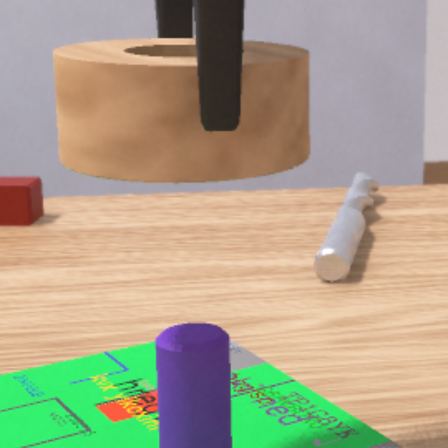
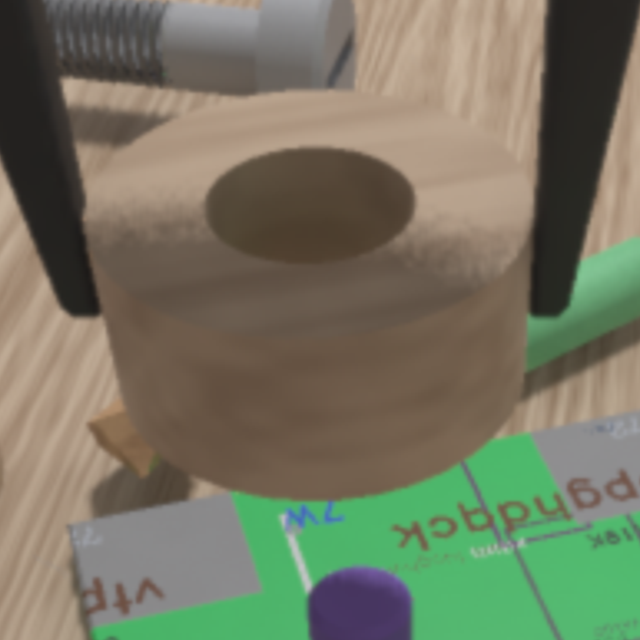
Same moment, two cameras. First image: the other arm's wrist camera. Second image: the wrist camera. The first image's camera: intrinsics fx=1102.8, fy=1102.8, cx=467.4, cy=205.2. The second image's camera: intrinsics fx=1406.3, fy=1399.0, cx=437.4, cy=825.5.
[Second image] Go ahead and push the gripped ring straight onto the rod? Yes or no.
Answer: Yes. It's lined up and straight, so push it straight on.
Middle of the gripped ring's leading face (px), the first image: [188, 156]
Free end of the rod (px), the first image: [192, 332]
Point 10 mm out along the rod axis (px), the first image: [190, 277]
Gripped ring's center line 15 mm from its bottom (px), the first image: [185, 64]
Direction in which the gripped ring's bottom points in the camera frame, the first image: [-0.03, 0.97, 0.24]
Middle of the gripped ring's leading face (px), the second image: [323, 368]
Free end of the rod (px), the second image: [359, 597]
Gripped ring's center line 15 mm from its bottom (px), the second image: [311, 226]
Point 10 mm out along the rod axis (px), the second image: [354, 532]
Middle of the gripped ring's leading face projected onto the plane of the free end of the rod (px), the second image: [341, 596]
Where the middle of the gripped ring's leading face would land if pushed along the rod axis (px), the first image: [193, 337]
